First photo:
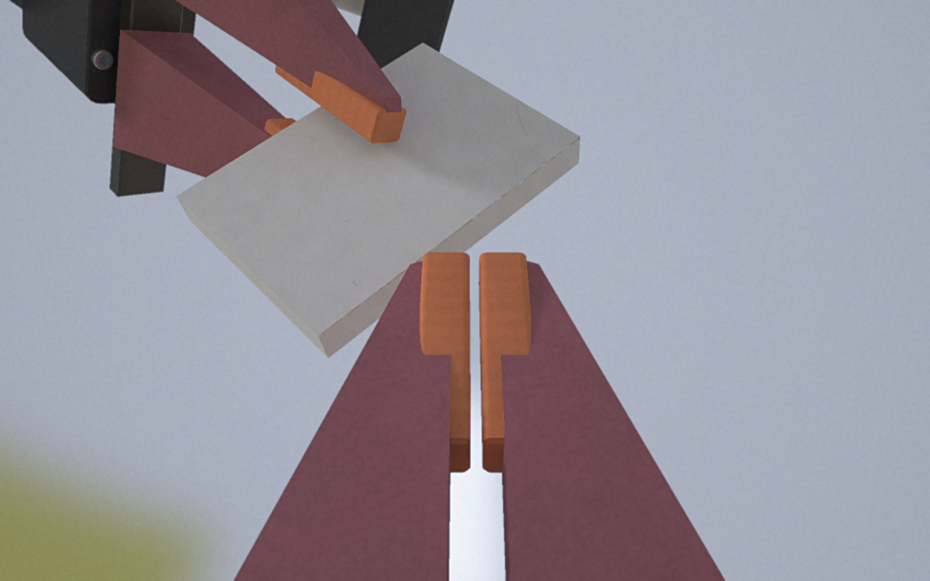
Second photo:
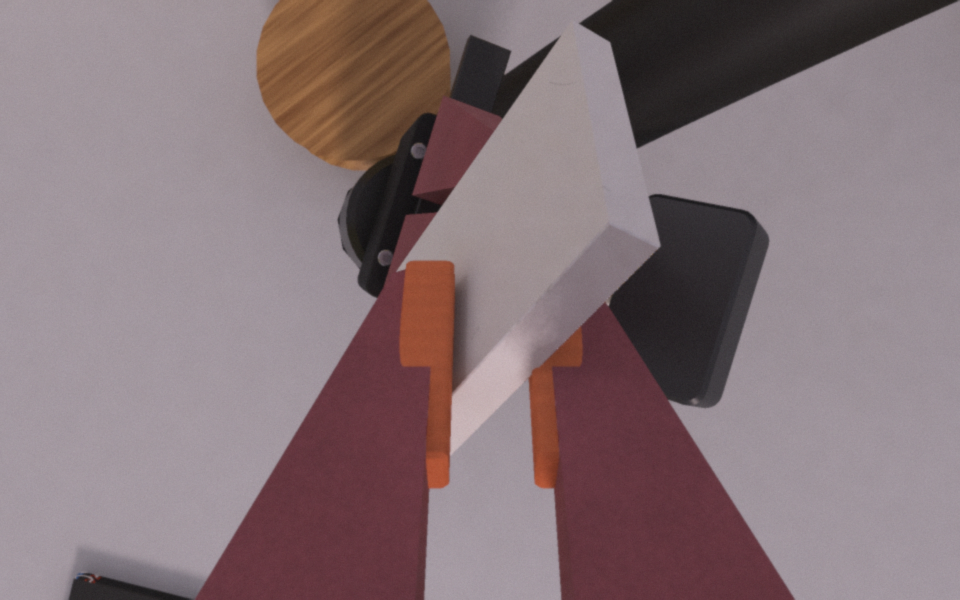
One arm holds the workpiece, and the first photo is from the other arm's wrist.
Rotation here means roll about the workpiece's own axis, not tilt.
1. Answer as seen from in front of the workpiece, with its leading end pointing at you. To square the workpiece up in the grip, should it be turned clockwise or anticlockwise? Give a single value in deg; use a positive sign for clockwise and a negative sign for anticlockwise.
30
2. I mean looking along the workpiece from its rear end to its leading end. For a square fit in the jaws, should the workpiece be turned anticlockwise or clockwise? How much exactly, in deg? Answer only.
Anticlockwise, 30°
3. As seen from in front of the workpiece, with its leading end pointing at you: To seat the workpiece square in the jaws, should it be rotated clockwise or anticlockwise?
Clockwise
